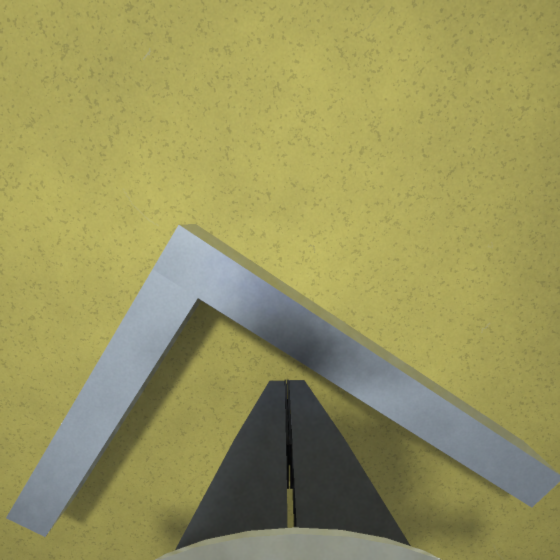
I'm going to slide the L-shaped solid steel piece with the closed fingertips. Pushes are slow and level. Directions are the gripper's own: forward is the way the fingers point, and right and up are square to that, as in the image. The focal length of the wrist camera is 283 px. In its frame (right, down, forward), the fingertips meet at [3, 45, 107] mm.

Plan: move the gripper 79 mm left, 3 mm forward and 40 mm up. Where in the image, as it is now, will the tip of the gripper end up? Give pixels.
[59, 300]

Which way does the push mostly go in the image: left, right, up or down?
left

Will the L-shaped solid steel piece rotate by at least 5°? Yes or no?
No

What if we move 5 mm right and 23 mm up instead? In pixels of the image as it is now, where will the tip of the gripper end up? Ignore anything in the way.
[300, 342]
